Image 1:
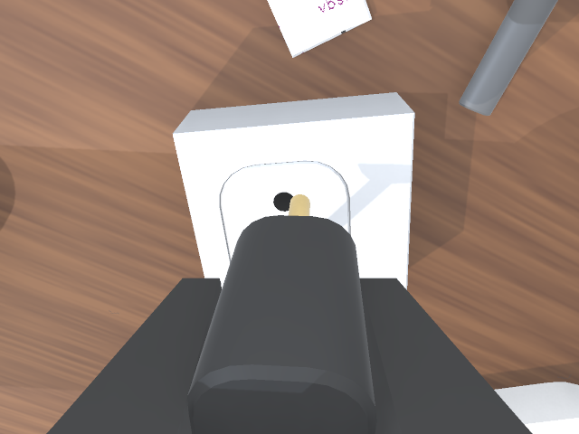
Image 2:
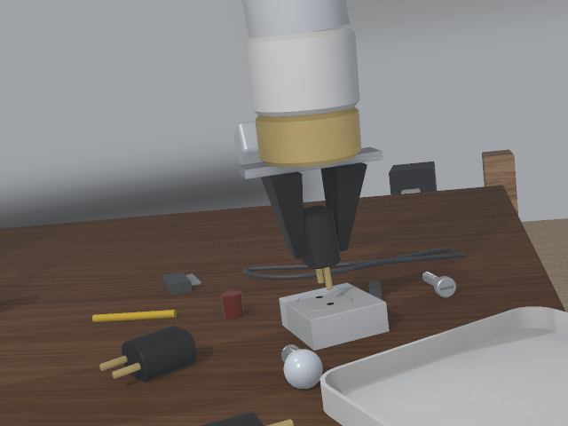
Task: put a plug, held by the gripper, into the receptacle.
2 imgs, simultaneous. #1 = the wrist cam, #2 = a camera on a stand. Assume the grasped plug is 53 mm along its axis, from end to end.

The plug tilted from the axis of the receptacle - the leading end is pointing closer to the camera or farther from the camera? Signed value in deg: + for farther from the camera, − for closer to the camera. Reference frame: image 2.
1
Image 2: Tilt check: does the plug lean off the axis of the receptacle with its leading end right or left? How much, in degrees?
3 degrees right
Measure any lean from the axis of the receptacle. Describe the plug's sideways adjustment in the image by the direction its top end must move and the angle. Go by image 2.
Right, 3°
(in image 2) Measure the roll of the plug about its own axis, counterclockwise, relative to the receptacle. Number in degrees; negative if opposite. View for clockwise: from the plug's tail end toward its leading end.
-5
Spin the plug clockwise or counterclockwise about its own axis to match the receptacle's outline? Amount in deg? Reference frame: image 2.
5 degrees counterclockwise
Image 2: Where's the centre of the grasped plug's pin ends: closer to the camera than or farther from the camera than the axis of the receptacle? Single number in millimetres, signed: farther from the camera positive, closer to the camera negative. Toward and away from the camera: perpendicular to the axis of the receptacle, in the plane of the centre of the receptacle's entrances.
4.8
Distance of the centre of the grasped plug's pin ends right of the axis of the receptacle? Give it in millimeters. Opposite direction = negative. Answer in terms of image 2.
1.6
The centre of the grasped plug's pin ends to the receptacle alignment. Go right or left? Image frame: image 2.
left
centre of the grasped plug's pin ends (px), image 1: (299, 239)
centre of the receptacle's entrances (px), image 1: (287, 235)
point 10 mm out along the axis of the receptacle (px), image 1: (287, 258)
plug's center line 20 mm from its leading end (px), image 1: (295, 294)
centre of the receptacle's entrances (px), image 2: (324, 300)
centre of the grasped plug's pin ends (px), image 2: (325, 286)
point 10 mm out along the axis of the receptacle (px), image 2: (323, 286)
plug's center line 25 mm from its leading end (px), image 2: (319, 251)
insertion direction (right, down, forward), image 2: [0.12, 0.98, 0.17]
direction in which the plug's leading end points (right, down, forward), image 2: [0.17, 0.97, 0.19]
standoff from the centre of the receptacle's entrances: 8.6 mm
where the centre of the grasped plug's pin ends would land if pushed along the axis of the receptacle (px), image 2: (326, 298)
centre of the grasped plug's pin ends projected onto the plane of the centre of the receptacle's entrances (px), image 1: (299, 221)
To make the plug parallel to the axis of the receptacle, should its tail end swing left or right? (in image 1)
right
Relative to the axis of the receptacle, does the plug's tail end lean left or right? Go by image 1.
left
